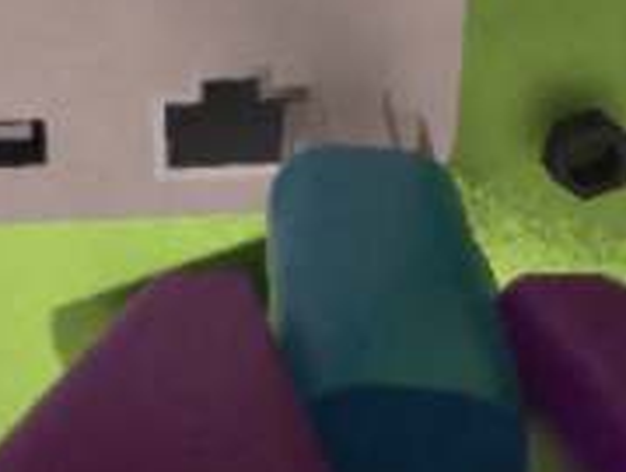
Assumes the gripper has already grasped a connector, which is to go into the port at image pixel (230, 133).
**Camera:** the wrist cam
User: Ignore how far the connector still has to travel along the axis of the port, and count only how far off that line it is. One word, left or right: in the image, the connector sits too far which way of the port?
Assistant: right
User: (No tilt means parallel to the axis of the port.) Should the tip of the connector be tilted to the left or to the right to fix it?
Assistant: The tip should be tilted to the left.
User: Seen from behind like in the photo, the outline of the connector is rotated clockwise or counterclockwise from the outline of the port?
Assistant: clockwise
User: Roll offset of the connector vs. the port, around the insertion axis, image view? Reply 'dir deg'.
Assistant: cw 5
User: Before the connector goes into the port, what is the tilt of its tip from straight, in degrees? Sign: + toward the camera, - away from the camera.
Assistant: -8°
